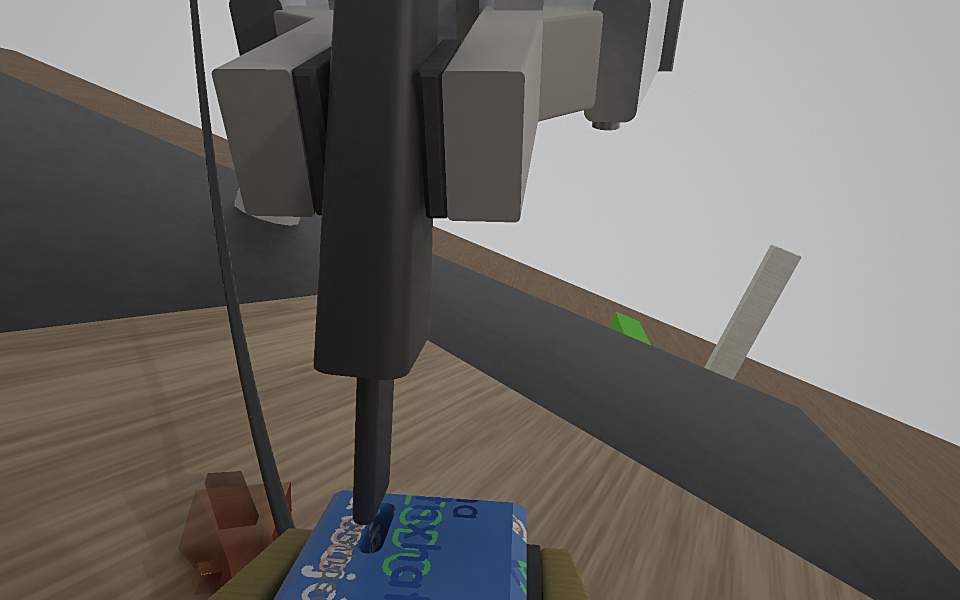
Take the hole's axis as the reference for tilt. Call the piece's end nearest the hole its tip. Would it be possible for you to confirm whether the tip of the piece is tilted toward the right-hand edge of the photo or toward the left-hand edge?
It is tilted toward the left-hand edge.

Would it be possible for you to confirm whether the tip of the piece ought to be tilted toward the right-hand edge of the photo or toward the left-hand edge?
It ought to be tilted toward the right-hand edge.

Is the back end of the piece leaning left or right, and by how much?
Right, 3°

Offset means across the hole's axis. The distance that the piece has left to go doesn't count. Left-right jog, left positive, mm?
-1 mm

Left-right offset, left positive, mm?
1 mm

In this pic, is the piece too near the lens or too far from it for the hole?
Too near

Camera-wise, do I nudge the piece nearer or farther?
farther

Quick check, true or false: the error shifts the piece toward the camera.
True
